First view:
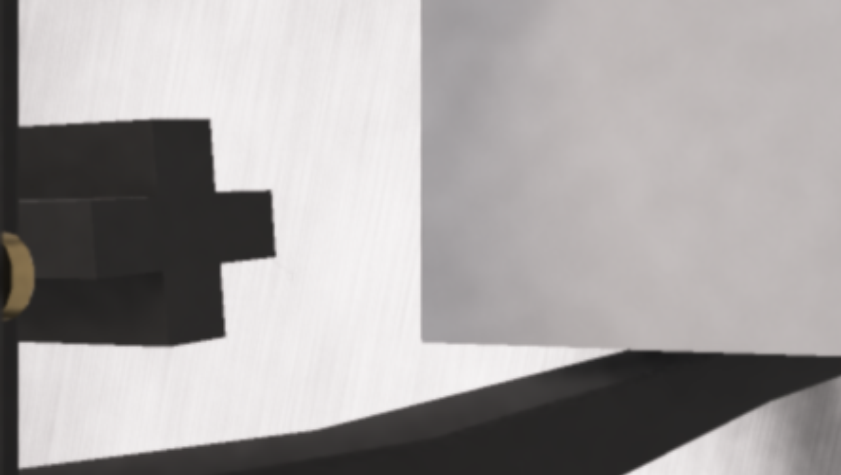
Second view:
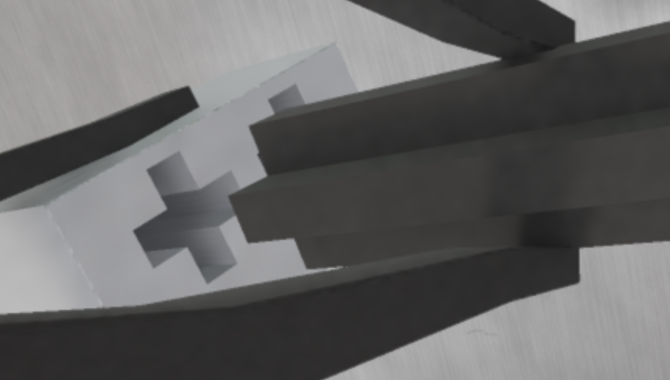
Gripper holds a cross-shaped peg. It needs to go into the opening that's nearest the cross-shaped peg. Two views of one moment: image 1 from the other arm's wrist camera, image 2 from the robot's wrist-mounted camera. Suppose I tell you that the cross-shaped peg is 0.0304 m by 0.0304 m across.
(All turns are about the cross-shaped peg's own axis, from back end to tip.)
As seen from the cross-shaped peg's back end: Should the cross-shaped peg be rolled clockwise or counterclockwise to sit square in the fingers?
Clockwise
